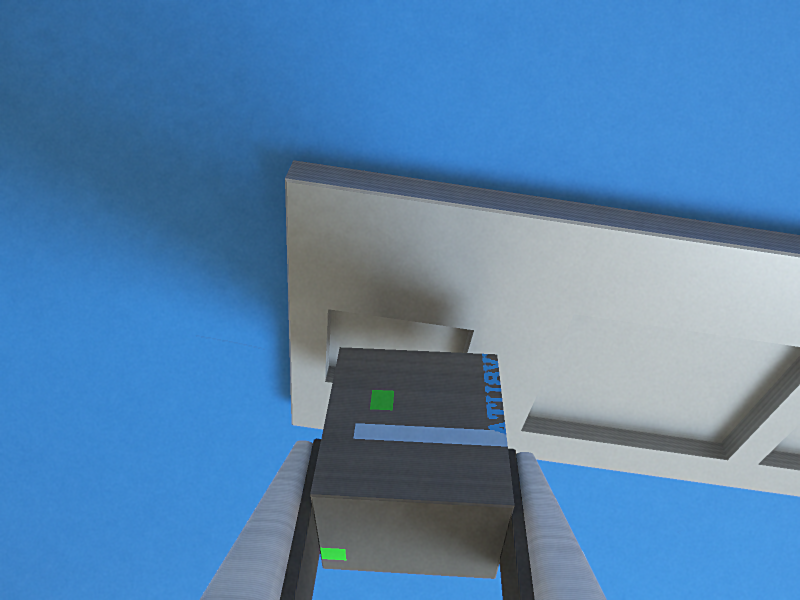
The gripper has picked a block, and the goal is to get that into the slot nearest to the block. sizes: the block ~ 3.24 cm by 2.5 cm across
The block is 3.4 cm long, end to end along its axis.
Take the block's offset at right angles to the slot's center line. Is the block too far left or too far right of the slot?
right

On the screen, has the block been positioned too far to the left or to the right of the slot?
It has been positioned too far to the right.

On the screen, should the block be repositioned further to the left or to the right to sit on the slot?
It should be repositioned further to the left.

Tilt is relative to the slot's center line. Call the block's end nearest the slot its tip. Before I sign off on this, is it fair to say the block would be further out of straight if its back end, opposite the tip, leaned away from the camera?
No

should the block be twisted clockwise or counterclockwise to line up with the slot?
clockwise

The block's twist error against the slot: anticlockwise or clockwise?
The twist error is anticlockwise.

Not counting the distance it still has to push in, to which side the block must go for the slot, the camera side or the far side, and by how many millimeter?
To the far side, 3.0 mm.

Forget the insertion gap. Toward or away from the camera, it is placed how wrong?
Too much toward the camera

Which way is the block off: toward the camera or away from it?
Toward the camera, 3.0 mm.

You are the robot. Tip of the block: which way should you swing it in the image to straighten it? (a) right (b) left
a
